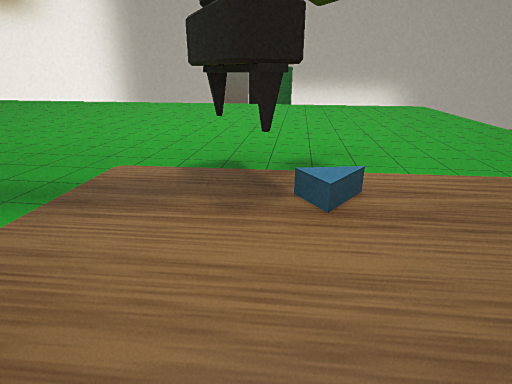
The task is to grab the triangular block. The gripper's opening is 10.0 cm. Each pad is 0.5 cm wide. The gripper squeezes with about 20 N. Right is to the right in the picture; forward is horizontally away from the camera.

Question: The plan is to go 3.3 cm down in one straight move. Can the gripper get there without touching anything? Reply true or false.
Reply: true
